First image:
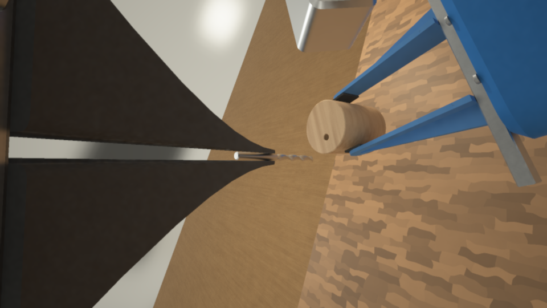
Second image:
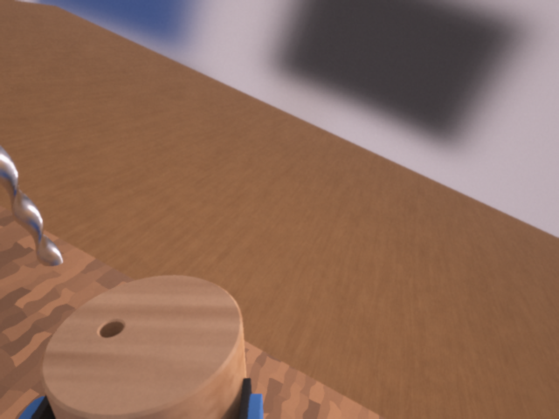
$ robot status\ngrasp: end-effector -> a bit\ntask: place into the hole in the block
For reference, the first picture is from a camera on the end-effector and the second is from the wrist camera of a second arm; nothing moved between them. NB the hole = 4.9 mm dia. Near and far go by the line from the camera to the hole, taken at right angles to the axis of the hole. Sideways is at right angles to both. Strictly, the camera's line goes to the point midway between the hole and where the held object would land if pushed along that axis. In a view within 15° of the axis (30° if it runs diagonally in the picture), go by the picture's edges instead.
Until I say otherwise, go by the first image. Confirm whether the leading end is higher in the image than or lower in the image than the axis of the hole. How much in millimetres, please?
lower, 15.9 mm
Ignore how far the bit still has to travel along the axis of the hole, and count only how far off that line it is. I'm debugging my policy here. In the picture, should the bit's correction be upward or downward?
Upward
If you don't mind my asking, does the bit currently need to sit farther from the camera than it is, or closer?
closer
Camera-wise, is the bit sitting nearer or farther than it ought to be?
farther
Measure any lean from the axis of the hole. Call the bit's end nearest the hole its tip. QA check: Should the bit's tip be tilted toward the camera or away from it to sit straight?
The tip should be tilted 10° toward the camera.
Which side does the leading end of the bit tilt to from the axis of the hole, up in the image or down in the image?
down
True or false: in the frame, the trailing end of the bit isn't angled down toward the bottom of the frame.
True
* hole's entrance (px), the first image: (326, 137)
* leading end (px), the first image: (311, 158)
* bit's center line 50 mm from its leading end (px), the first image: (259, 156)
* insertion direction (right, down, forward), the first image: [0.83, 0.00, 0.55]
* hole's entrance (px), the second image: (111, 328)
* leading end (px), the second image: (52, 263)
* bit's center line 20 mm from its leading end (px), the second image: (11, 187)
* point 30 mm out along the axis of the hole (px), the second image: (76, 201)
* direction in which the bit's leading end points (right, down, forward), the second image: [0.04, 0.80, 0.59]
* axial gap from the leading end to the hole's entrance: 11.4 mm
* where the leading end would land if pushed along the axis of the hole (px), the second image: (66, 303)
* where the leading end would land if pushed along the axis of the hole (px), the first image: (323, 158)
